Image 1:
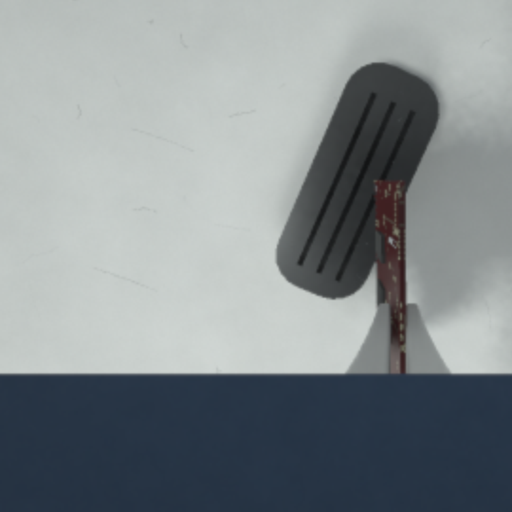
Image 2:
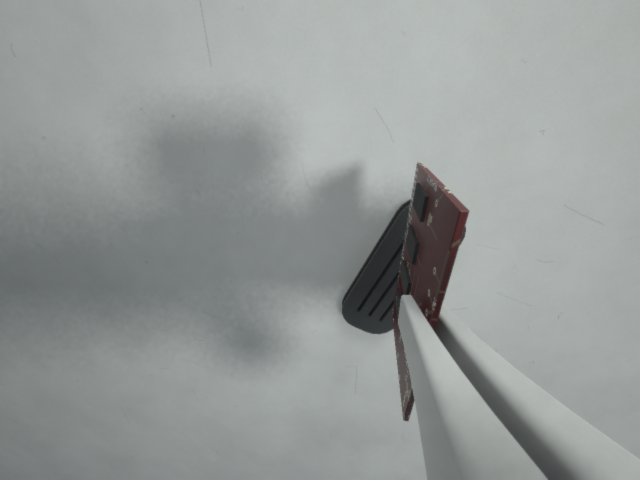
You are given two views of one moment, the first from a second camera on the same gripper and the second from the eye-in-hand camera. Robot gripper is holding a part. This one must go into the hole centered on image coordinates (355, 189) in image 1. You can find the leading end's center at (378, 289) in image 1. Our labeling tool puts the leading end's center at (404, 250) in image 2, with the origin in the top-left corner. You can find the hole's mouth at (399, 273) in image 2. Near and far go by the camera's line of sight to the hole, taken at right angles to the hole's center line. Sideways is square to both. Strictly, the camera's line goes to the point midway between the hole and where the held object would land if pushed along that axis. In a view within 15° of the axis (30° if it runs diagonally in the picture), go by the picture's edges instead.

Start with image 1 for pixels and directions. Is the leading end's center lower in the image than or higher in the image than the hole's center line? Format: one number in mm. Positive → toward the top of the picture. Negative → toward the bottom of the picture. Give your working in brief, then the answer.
Leading end at (378, 289), hole at (355, 189)
Gap along the axis ≈ 29.7 mm
Pushed straight in, it lands at (375, 265)
Its miss has a component of 76.1 px toward the bottom of the picture
Scale that way ≈ 2.67 px/mm
Offset = 76.1 / 2.67 = 28.5 mm
So: -28.5
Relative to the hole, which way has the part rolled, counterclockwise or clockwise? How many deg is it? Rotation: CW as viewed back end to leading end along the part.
25° counterclockwise
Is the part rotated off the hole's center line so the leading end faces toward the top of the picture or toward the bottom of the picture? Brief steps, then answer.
Leading end at (378, 289)
30 mm back along its center line: (392, 318)
If it were straight, that would be at (383, 328)
The difference has a component of 8.9 px toward the top of the picture
At about 3.87 px/mm, that's 8.9 / 3.87 = 2.3 mm
Its back end leans asin(2.3 / 30) = 4° that way, so its leading end points toward the bottom of the picture
So: Down
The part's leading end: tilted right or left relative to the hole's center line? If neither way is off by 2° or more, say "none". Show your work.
Leading end at (378, 289)
30 mm back along its center line: (392, 318)
If it were straight, that would be at (383, 328)
The difference has a component of 9.7 px right
At about 4.05 px/mm, that's 9.7 / 4.05 = 2.4 mm
Its back end leans asin(2.4 / 30) = 5° that way, so its leading end points left
So: Left
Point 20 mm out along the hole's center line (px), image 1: (354, 195)
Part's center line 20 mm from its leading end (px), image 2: (411, 280)
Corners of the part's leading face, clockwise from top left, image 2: (416, 166), (421, 166), (395, 311), (392, 311)
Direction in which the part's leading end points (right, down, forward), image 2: [0.18, -0.46, 0.87]
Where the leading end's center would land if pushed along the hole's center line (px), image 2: (391, 224)
